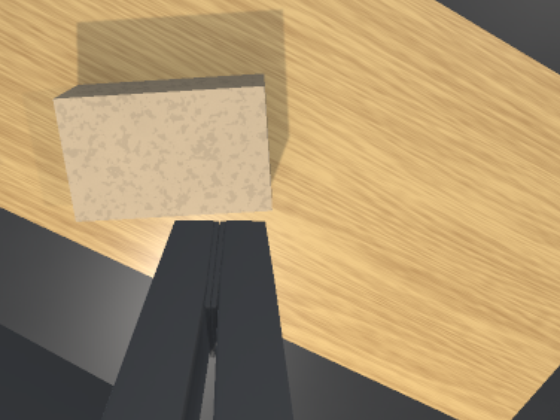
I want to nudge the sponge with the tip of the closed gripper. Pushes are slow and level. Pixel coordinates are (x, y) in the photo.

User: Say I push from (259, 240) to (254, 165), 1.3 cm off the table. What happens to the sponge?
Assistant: It slides, and turns counterclockwise by about 20° (seen from above).
